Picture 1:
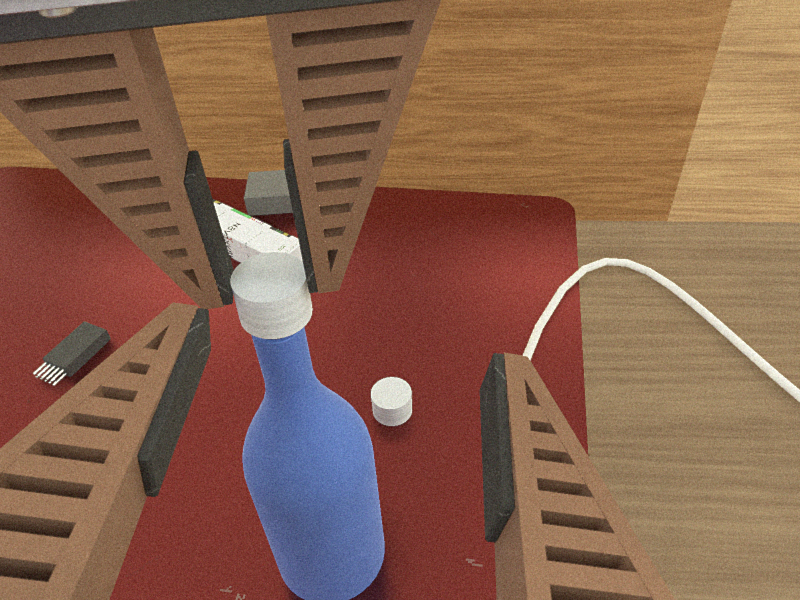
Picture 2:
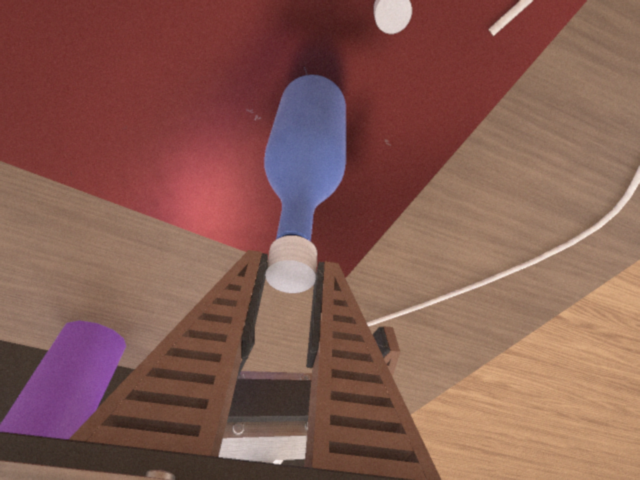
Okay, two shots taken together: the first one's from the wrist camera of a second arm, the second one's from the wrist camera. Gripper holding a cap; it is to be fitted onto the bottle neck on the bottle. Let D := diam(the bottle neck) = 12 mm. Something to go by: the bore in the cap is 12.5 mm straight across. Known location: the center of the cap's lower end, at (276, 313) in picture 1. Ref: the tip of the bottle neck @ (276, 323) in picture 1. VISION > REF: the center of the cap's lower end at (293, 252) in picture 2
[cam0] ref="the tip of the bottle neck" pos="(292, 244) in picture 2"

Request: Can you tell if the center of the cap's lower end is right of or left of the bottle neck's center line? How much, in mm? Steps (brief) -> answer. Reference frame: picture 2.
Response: Leading end at (293, 252), bottle neck at (292, 244)
Gap along the axis ≈ 3.5 mm
Pushed straight on, it lands at (294, 245)
Its miss has a component of 1.7 px right
Scale that way ≈ 2.89 px/mm
Offset = 1.7 / 2.89 = 0.6 mm
=> 0.6 mm right

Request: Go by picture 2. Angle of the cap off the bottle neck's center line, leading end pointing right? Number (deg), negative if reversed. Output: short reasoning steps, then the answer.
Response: Leading end at (293, 252)
10 mm back along its center line: (291, 274)
If it were straight, that would be at (290, 274)
The difference has a component of 0.8 px right
At about 3.12 px/mm, that's 0.8 / 3.12 = 0.3 mm
Its back end leans asin(0.3 / 10) = 2° that way, so its leading end points left
=> -2

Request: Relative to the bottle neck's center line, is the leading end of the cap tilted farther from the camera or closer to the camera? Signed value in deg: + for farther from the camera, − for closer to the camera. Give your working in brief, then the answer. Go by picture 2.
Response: If it were straight, the cap would be seen about 46° from end-on
It's seen about 46° from end-on
Its back end leans 46 - 46 = 0°
=> 0

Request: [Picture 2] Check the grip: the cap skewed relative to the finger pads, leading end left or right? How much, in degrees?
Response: 2 degrees left
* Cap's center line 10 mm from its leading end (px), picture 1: (269, 280)
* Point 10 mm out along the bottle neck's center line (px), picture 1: (268, 291)
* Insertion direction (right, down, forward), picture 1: [0.04, 0.73, 0.69]
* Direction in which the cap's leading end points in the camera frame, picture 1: [0.01, 0.72, 0.69]
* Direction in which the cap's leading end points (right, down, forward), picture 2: [0.03, -0.69, 0.72]
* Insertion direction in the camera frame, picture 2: [0.05, -0.68, 0.73]
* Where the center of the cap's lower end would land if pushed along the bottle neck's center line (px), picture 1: (279, 324)

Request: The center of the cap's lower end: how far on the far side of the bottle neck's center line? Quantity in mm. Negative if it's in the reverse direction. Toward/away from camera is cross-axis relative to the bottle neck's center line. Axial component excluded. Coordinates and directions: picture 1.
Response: -0.5

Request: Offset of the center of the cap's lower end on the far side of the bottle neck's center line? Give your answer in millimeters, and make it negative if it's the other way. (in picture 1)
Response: -0.5
